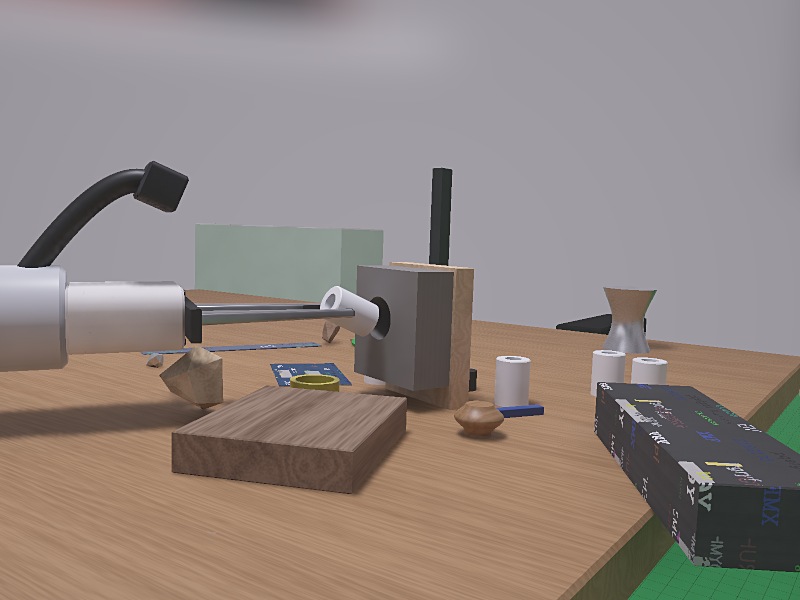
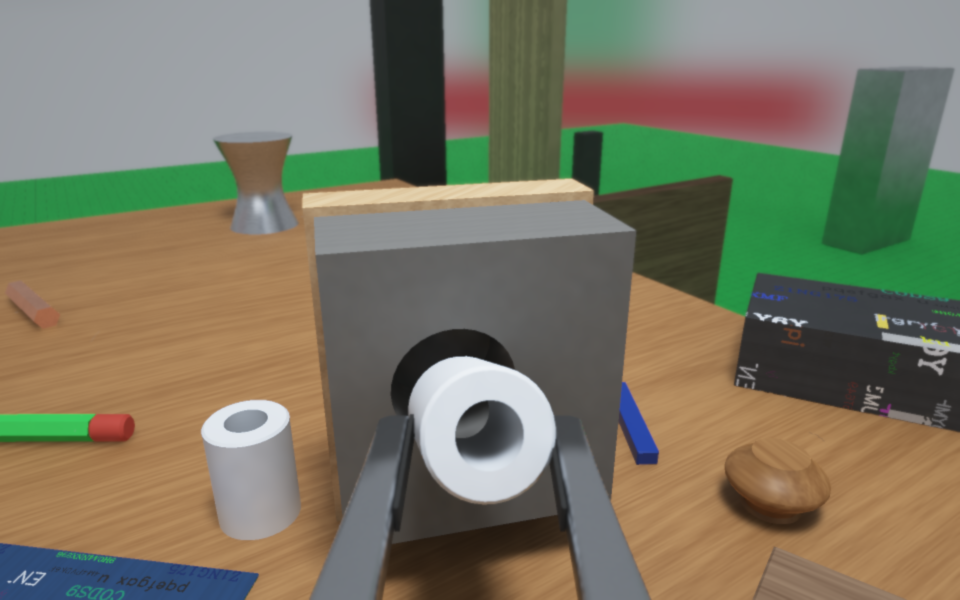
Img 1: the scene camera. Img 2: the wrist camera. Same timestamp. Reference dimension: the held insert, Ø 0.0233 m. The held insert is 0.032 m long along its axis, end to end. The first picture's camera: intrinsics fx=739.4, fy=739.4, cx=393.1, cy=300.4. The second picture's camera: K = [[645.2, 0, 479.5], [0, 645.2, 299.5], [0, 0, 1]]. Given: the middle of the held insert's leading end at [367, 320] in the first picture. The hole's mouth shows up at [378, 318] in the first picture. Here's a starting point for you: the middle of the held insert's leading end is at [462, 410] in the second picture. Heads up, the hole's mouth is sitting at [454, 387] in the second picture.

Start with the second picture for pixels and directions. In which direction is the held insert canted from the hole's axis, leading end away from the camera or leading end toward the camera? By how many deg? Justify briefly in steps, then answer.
If it were straight, the held insert would be seen about 34° from end-on
It's seen about 11° from end-on
Its tail end leans 34 - 11 = 23° toward the camera, so its leading end points away from the camera
=> away, 23°
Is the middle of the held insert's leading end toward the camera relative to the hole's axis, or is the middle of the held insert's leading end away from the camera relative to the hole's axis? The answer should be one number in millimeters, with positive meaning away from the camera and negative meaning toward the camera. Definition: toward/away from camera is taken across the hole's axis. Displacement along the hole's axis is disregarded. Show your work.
The second picture: leading end at [462, 410], hole at [454, 387]
The first picture: leading end at [367, 320], hole at [378, 318]
Let g be the gap along the axis, d the offset away from the second picture's camera, and s the offset to the right in the second picture
s ≈ -0.5 mm
In the second picture it looks 5.3 mm out along the axis: 0.53 g + 0.85 d = 5.3
In the first picture it looks 6.9 mm out along the axis: 0.82 g - 0.1 d - 0.56 s = 6.9
Solving: g = 8.2 mm, d = 1.1 mm
=> 1.1
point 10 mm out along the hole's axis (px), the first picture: [365, 318]
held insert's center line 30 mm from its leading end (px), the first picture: [332, 303]
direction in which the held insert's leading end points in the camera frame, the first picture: [0.75, 0.38, 0.54]
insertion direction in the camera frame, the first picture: [0.81, -0.03, 0.59]
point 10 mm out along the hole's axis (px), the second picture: [464, 410]
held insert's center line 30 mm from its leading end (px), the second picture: [487, 433]
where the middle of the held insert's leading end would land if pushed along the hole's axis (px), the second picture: [454, 391]
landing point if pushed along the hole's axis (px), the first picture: [377, 319]
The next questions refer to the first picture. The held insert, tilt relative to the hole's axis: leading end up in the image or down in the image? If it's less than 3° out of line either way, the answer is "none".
down
